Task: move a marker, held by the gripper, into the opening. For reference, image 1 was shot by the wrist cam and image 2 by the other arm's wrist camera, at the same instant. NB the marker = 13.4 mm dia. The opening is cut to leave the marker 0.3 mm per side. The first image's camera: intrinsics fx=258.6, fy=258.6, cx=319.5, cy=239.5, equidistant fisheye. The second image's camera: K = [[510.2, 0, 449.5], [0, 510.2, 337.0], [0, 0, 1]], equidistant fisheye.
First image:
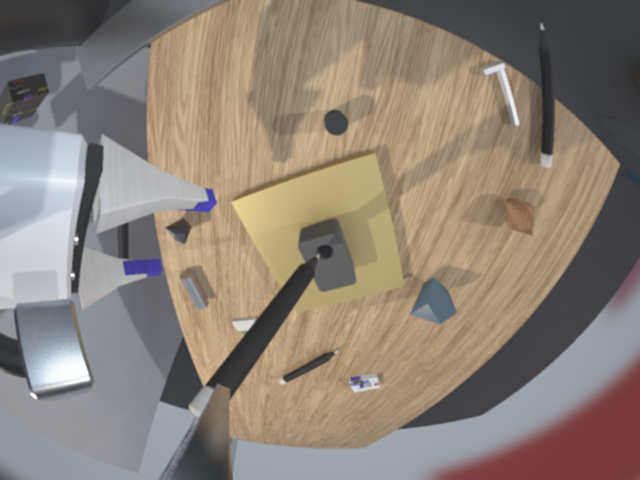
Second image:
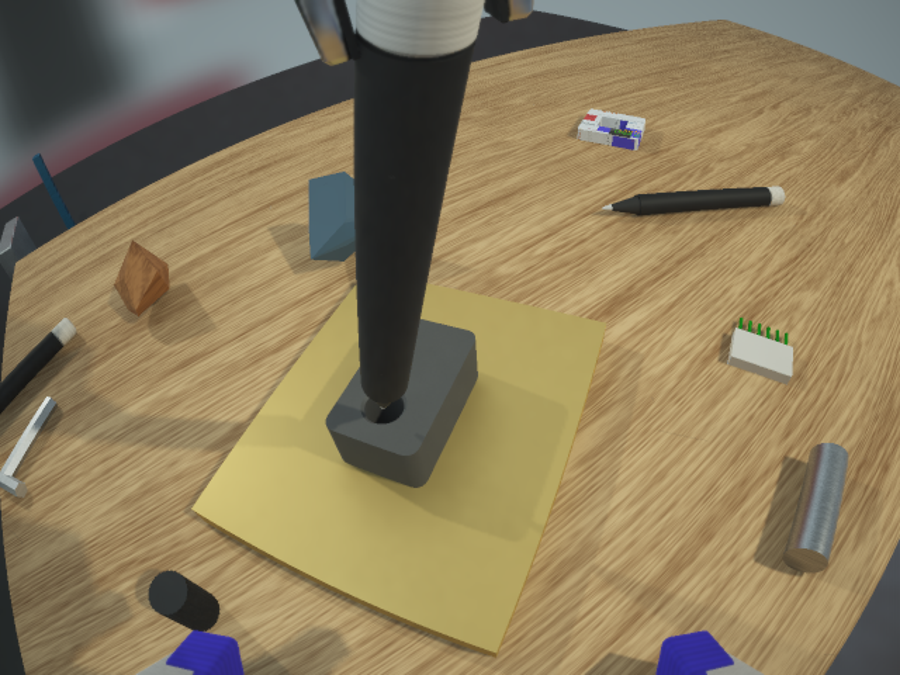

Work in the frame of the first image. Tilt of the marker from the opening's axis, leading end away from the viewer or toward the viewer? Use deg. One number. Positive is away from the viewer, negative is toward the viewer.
5
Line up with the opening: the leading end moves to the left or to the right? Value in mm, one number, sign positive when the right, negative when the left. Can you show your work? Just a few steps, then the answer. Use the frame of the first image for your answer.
Leading end at (318, 254), opening at (324, 252)
Gap along the axis ≈ 6.7 mm
Pushed straight in, it lands at (318, 249)
Its miss has a component of 6.3 px to the left
Scale that way ≈ 1.25 px/mm
Offset = 6.3 / 1.25 = 5.0 mm
=> 5.0
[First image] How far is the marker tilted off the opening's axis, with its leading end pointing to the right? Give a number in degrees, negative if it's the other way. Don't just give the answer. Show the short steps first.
Leading end at (318, 254)
50 mm back along its center line: (289, 294)
If it were straight, that would be at (318, 302)
The difference has a component of 28.4 px to the left
At about 1.59 px/mm, that's 28.4 / 1.59 = 17.9 mm
Its rear end leans asin(17.9 / 50) = 21° that way, so its leading end points to the right
=> 21
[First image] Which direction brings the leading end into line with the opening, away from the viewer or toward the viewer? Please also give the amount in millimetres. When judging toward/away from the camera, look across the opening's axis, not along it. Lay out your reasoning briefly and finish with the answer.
The first image: leading end at (318, 254), opening at (324, 252)
The second image: leading end at (383, 407), opening at (383, 405)
Let g be the gap along the axis, d the offset away from the first image's camera, and s the offset to the right in the first image
s ≈ -5.0 mm
In the first image it looks 1.3 mm out along the axis: 0.6 g + 0.8 d + 0.02 s = 1.3
In the second image it looks -0.4 mm across the axis (right is positive): 0.87 d - 0.5 s = -0.4
Solving: g = 6.8 mm, d = -3.3 mm
=> away, 3.3 mm
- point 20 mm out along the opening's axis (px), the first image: (325, 268)
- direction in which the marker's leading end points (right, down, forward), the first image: [0.36, -0.46, 0.81]
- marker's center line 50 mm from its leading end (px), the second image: (387, 339)
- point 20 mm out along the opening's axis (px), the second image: (372, 367)
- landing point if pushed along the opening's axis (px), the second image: (386, 419)
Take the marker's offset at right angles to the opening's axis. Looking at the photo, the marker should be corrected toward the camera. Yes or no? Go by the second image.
No
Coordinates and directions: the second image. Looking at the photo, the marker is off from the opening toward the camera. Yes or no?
Yes
